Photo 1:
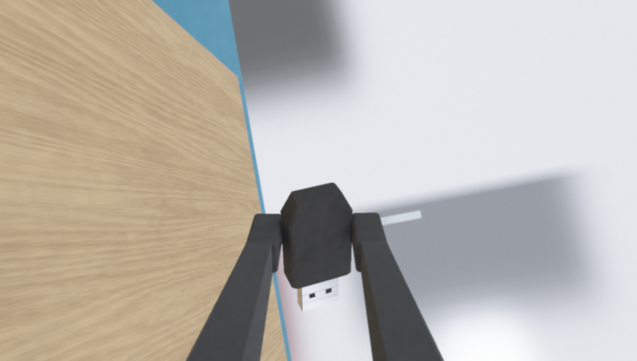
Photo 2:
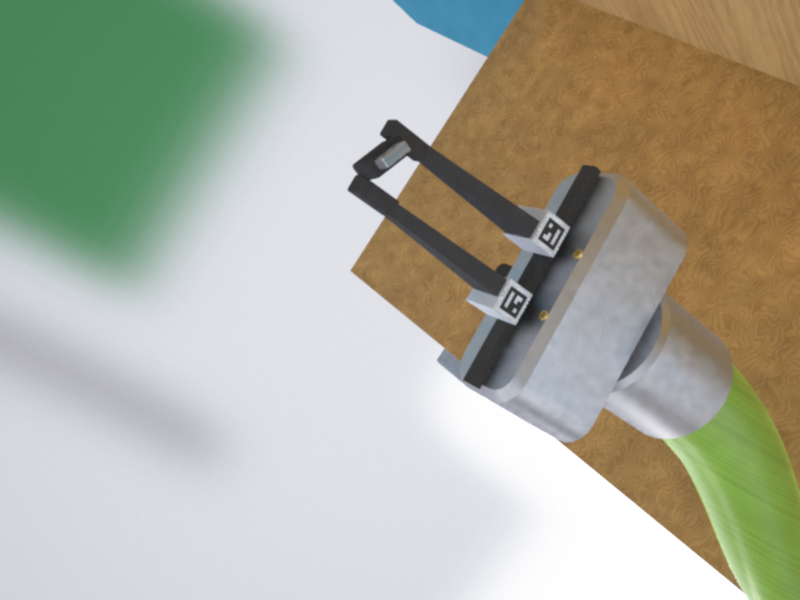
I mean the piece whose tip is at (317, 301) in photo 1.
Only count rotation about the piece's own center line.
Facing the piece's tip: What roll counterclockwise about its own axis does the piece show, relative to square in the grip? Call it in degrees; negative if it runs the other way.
-22

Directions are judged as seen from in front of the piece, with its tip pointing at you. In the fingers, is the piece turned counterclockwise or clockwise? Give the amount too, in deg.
22 degrees clockwise

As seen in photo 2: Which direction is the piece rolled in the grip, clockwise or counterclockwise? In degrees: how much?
22 degrees clockwise

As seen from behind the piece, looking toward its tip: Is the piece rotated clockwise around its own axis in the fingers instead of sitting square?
No
